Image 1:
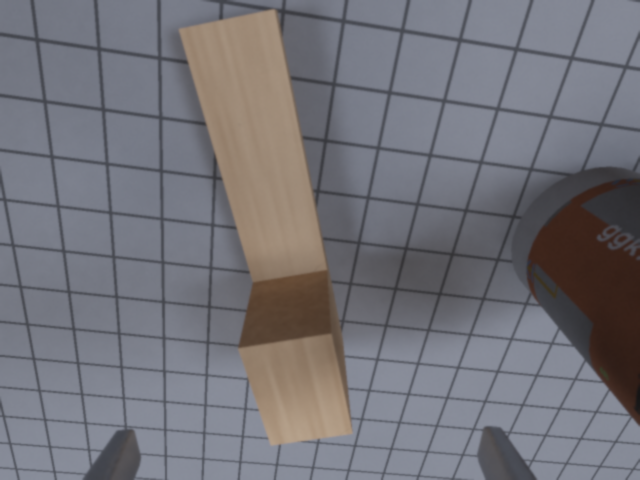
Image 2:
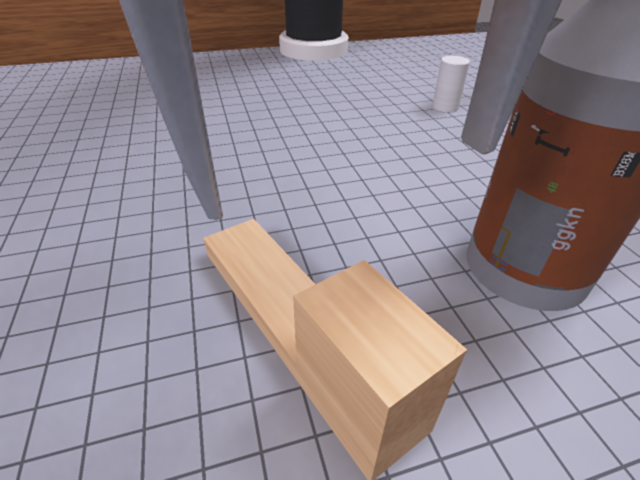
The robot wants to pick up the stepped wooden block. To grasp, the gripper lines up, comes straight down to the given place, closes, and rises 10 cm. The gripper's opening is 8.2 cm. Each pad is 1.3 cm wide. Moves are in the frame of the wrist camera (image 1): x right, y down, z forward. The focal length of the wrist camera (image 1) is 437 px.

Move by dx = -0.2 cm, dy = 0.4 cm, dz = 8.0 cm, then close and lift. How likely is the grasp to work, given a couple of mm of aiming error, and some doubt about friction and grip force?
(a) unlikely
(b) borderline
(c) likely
c

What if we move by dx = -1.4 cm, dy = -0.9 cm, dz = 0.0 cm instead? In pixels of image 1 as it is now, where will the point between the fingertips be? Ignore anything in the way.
(253, 403)

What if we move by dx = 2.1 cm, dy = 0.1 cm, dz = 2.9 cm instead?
(380, 402)
